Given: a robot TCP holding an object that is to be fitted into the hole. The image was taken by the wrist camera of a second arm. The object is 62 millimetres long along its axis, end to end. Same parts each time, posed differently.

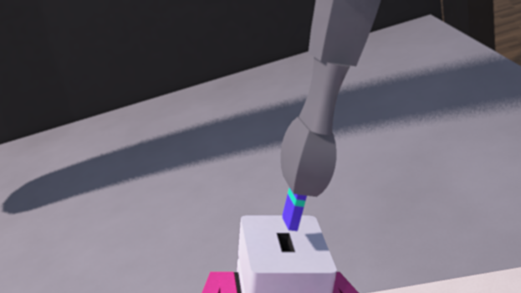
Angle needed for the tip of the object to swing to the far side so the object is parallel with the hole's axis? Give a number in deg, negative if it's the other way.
+9

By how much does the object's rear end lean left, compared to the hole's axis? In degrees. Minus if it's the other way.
-6

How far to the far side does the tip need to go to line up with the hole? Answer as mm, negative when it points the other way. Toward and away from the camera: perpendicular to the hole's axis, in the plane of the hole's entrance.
+0.2

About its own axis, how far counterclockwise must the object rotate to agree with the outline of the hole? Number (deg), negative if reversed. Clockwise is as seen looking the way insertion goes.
-1
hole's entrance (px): (285, 242)

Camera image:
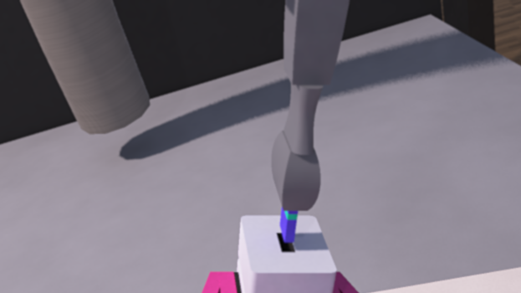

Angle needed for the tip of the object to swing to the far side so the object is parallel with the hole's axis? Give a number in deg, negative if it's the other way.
0

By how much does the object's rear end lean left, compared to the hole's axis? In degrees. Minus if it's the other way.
0

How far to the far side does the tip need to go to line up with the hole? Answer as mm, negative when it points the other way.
0.0

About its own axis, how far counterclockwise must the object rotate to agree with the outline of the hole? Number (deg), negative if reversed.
0
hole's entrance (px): (285, 242)

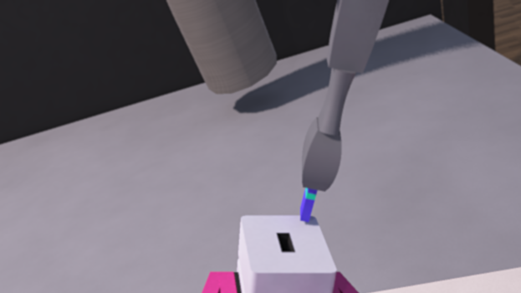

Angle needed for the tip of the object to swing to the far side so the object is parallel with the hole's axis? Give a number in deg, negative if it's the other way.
+6

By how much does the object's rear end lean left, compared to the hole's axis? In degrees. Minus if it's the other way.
-6

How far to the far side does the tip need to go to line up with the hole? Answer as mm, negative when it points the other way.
-9.1

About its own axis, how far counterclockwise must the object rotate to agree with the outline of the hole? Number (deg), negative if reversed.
+12
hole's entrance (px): (285, 242)

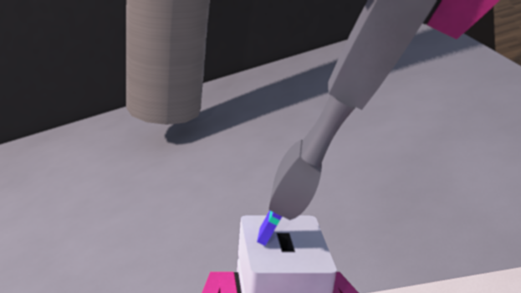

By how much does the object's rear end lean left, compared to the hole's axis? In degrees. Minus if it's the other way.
-22

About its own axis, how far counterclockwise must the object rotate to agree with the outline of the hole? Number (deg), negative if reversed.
+14
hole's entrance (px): (285, 242)

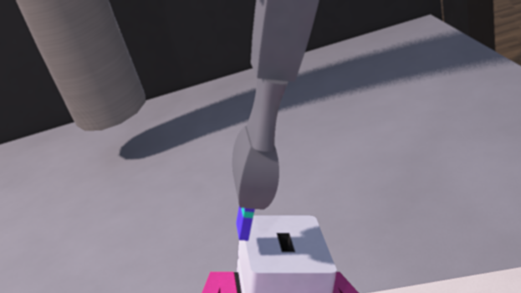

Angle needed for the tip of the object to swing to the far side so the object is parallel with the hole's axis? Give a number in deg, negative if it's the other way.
+1

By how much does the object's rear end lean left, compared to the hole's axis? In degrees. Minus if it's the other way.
-5

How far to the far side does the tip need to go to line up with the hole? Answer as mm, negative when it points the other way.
+3.0

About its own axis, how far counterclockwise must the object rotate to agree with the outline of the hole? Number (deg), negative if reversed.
0
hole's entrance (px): (285, 242)

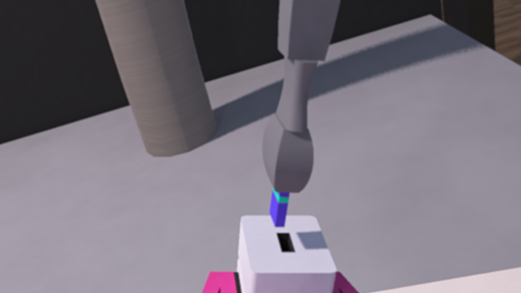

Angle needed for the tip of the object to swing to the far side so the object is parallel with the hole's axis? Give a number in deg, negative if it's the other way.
+5

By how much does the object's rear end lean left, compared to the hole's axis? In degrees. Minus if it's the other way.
-2

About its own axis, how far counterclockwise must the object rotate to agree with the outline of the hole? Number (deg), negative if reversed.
-1
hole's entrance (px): (285, 242)

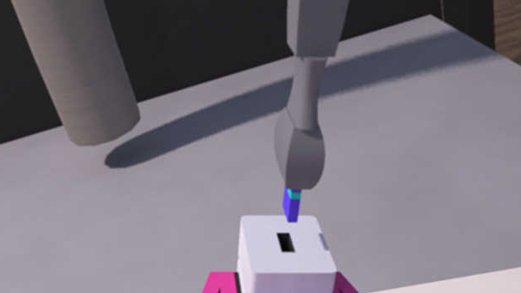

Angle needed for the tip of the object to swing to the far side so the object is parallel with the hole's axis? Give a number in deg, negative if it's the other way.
0

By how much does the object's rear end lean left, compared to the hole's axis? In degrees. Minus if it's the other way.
0

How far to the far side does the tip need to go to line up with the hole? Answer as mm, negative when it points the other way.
+0.2

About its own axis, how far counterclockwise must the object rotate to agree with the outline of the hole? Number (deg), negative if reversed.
0
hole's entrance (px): (285, 242)

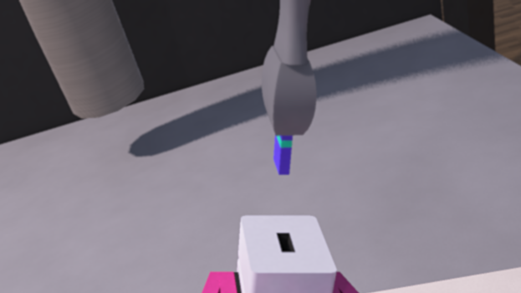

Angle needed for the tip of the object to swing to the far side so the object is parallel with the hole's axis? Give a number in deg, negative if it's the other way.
0

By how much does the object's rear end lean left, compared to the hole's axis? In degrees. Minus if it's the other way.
+2

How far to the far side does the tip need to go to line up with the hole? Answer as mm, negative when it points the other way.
+4.5

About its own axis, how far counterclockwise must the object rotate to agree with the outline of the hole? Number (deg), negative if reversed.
0
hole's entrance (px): (285, 242)
